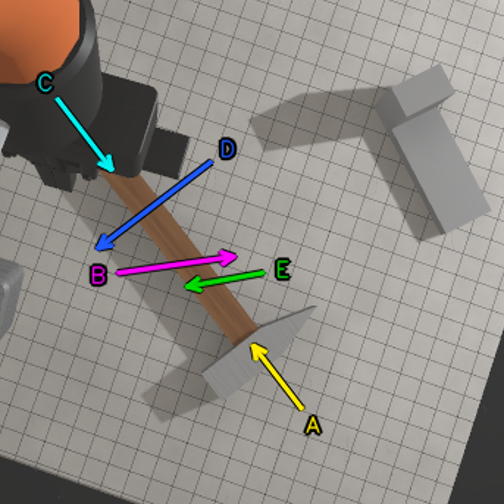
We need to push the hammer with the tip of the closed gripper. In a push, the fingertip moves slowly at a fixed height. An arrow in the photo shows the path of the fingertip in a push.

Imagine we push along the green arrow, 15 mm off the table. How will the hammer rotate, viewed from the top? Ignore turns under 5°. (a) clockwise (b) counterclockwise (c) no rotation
b

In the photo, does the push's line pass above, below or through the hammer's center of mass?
Above it

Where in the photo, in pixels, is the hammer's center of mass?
(242, 339)

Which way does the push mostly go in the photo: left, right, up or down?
left
